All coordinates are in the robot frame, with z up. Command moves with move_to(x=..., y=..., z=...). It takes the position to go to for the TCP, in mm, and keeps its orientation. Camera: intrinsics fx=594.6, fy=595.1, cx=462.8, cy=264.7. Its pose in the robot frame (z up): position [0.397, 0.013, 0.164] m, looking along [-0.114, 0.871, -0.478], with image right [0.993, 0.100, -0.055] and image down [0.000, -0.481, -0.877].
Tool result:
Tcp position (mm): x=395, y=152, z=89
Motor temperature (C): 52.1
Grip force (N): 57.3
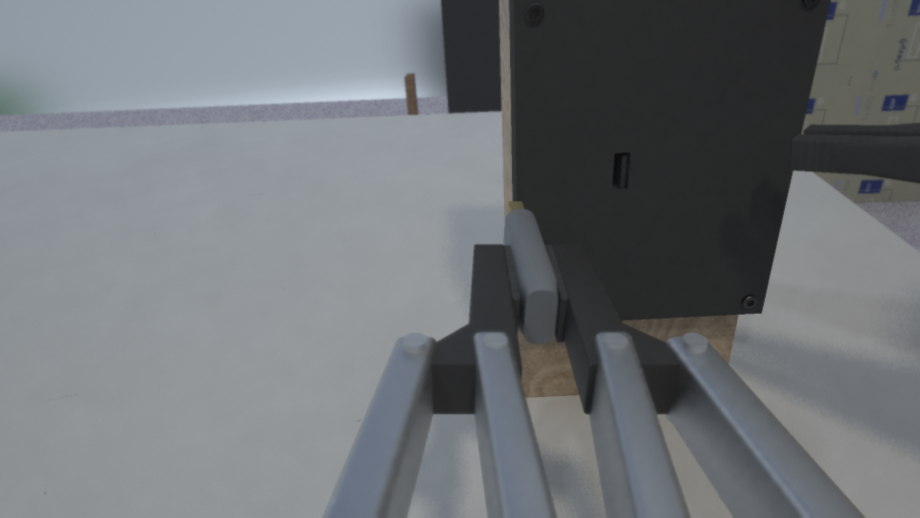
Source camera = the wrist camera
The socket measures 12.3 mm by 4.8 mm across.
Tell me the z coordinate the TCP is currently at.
89

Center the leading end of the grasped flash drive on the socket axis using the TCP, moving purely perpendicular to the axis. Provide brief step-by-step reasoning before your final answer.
Now at x=395, y=152, z=89
Move by x=33, y=4, z=11
x: 395 + 33 = 428
y: 152 + 4 = 156
z: 89 + 11 = 100
=> move_to(x=428, y=156, z=100)
